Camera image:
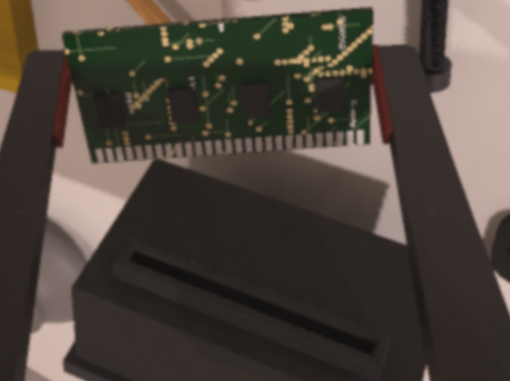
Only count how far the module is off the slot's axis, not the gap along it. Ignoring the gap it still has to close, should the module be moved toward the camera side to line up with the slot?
Yes

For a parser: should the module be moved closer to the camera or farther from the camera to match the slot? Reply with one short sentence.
It should be moved closer to the camera.

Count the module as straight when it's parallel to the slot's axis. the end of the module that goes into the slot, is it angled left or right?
right

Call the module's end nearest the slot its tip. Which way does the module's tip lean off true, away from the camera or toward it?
Toward

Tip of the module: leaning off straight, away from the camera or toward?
Toward

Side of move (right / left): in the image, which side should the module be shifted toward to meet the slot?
Right

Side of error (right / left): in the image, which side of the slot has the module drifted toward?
Left

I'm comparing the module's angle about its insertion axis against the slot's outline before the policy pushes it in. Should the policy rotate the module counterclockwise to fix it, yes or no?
No.
